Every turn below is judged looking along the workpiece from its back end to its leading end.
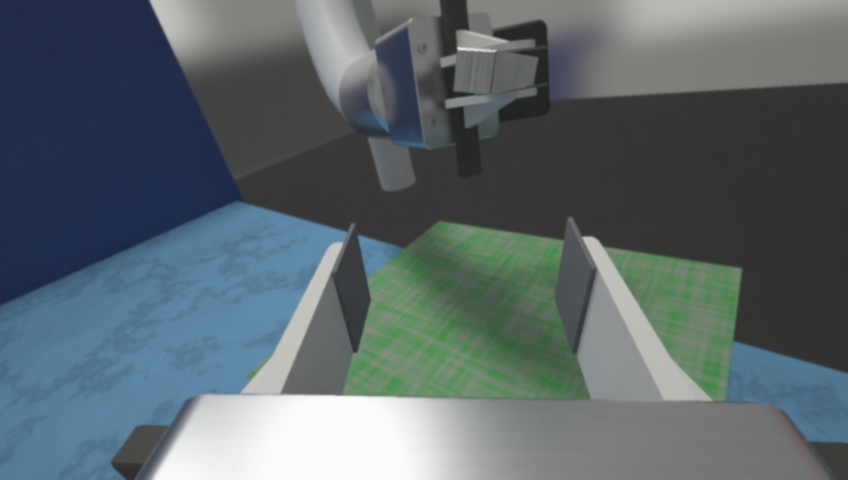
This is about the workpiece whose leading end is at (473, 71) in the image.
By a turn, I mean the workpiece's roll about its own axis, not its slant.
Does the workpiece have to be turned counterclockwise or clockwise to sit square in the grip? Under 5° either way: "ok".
clockwise
